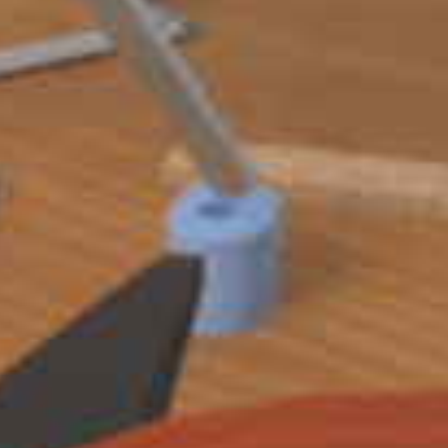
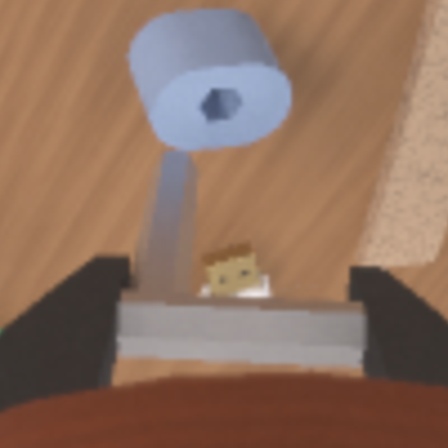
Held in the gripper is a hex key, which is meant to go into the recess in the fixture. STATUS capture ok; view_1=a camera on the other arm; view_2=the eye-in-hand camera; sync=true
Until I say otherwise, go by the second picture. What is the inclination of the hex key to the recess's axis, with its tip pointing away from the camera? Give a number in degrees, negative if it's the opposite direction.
+31
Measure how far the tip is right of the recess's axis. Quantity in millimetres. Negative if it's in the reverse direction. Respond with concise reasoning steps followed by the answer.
Tip at [175, 169], recess at [221, 104]
Gap along the axis ≈ 10.2 mm
Pushed straight in, it lands at [162, 135]
Its miss has a component of 65.7 px left
Scale that way ≈ 5.18 px/mm
Offset = 65.7 / 5.18 = 12.7 mm
=> -12.7
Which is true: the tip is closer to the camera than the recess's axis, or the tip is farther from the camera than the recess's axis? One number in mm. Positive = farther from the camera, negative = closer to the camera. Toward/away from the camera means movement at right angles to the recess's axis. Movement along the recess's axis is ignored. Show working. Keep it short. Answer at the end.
The second picture: tip at [175, 169], recess at [221, 104]
The first picture: tip at [238, 187], recess at [218, 210]
Let g be the gap along the axis, d the offset away from the second picture's camera, and s the offset to the right in the second picture
s ≈ -12.7 mm
In the second picture it looks 7.8 mm out along the axis: 0.67 g + 0.74 d + 0.03 s = 7.8
In the first picture it looks 3.5 mm across the axis (right is positive): 0.99 d - 0.14 s = 3.5
Solving: g = 10.3 mm, d = 1.7 mm
=> +1.7
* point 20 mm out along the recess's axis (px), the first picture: [218, 111]
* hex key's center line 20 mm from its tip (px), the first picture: [182, 104]
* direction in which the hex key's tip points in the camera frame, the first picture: [0.48, 0.69, 0.54]
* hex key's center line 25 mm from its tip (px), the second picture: [170, 208]
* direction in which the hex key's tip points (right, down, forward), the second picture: [0.08, -0.31, 0.95]
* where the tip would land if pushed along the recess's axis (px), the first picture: [237, 238]
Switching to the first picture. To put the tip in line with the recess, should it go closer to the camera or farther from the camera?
farther
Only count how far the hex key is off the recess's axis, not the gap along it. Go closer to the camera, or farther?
Farther.
